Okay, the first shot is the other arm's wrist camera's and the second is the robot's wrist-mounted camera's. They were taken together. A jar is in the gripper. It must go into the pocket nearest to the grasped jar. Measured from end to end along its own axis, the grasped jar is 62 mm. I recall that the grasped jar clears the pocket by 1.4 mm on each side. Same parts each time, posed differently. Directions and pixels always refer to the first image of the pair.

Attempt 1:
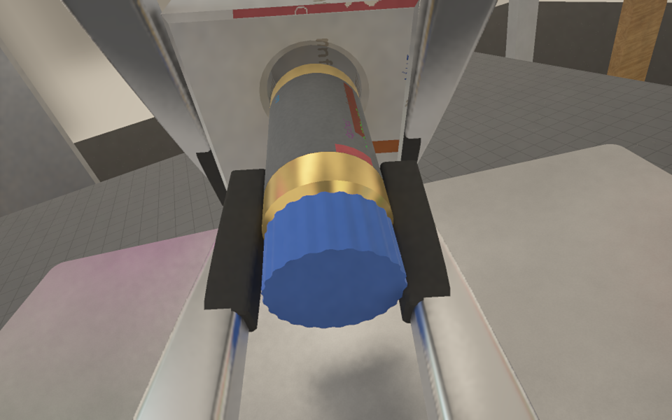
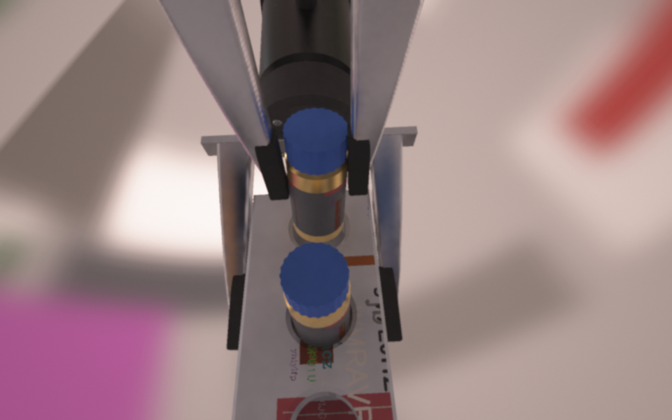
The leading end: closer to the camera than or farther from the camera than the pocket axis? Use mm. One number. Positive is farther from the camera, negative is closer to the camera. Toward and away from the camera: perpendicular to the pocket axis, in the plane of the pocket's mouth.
0
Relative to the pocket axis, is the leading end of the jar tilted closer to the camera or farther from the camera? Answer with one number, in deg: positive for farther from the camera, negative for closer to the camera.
+2.2
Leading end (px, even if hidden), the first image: [315, 104]
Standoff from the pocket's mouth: 4 mm

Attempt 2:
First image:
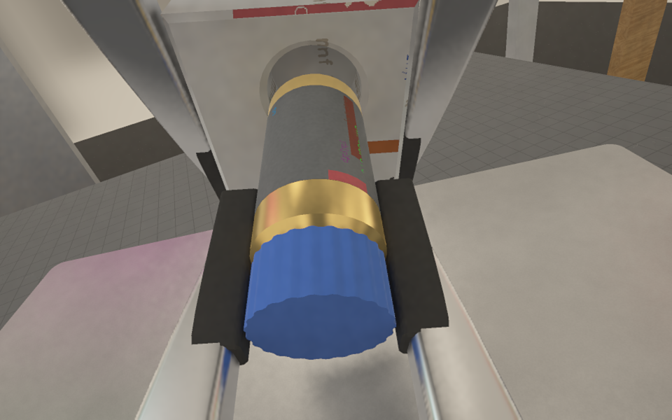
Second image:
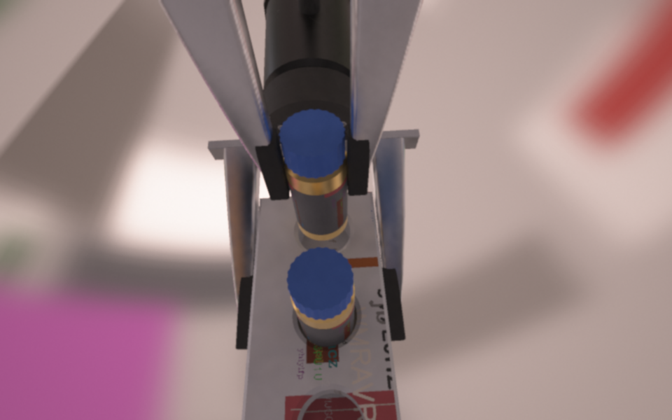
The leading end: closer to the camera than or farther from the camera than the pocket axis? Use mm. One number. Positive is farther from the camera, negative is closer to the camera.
0
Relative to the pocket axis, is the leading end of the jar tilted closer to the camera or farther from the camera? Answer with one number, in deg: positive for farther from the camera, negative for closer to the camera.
0.0
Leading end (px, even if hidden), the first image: [315, 113]
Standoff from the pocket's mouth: 9 mm

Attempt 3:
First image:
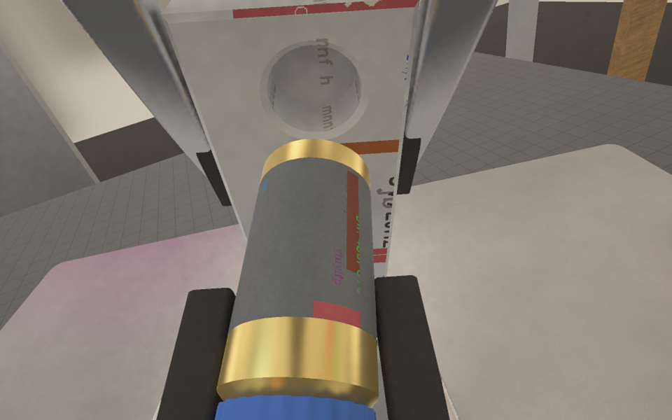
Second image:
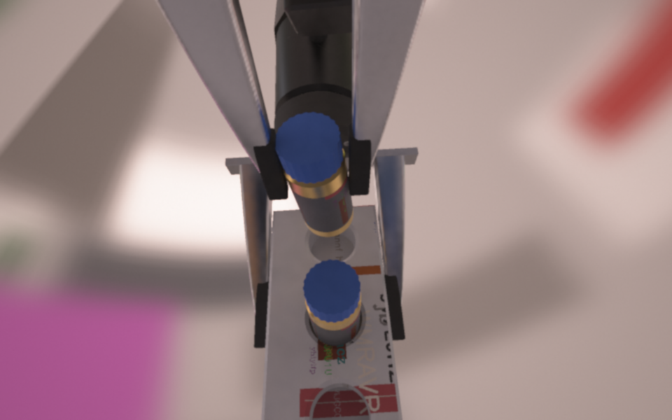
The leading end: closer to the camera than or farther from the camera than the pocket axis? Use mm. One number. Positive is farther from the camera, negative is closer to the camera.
+2
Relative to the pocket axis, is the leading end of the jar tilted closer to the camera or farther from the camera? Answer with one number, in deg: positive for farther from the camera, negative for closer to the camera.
-4.6
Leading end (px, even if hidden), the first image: [317, 173]
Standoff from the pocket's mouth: 31 mm

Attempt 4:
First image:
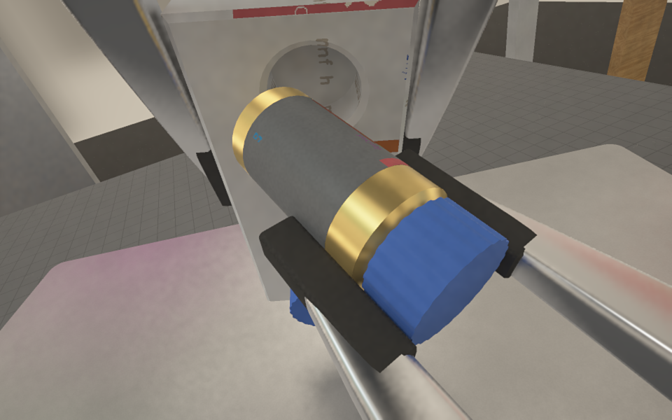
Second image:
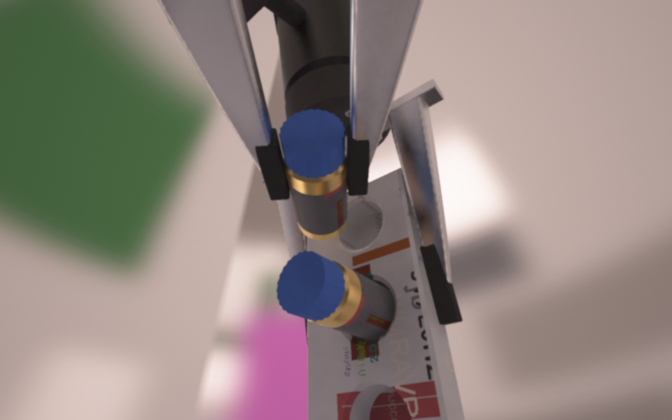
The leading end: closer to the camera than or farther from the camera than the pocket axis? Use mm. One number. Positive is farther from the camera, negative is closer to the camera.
+2
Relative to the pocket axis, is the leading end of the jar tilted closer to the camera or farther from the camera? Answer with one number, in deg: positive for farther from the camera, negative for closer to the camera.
+6.2
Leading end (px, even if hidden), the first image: [273, 130]
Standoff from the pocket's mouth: 15 mm

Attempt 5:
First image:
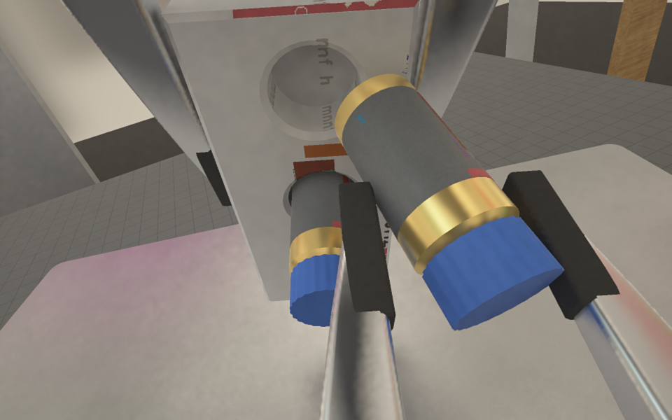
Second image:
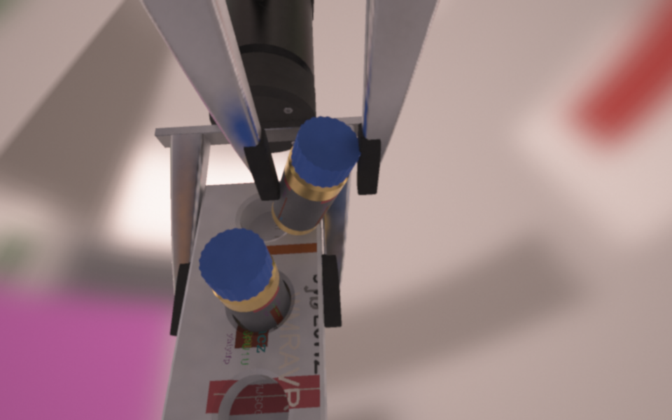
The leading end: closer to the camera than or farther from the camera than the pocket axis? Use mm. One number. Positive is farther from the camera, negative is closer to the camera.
+4
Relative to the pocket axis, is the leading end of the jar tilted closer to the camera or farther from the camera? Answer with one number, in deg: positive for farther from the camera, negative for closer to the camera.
-9.5
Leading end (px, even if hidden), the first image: [372, 109]
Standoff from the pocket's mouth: 5 mm
